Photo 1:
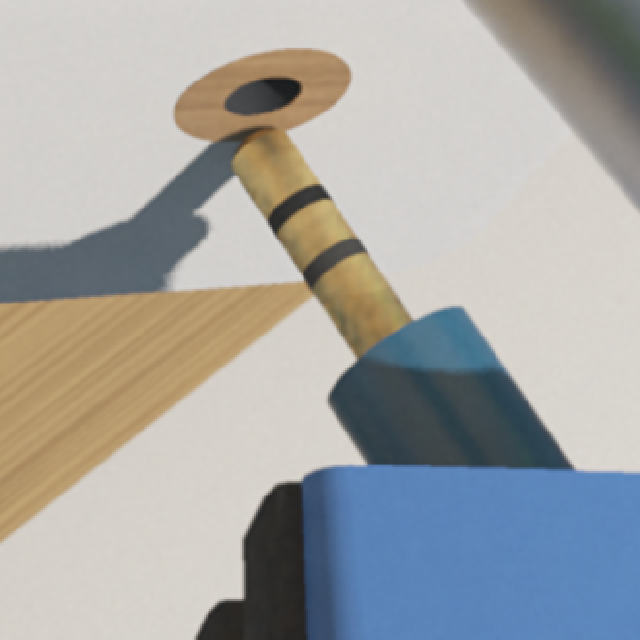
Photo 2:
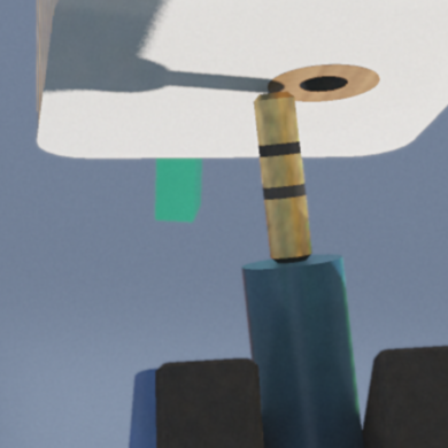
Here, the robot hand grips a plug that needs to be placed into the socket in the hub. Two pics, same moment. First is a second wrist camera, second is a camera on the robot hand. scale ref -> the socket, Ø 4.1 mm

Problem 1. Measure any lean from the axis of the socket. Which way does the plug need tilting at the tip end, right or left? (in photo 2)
Right
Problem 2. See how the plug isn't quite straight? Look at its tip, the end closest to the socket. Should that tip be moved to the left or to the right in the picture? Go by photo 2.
Right
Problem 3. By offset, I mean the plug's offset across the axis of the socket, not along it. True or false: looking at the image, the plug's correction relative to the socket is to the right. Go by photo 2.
True
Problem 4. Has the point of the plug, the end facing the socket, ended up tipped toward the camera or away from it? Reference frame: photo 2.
Toward the camera
